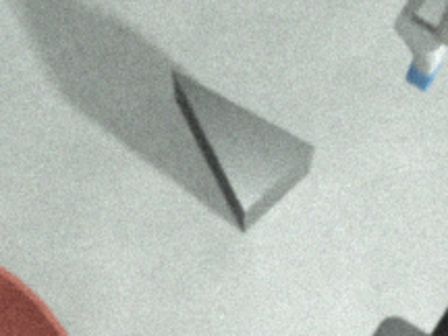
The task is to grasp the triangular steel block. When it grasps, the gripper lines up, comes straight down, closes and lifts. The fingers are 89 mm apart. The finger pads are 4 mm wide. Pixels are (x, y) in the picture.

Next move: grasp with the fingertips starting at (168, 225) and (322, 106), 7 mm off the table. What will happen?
It's held firmly, and lifts cleanly.
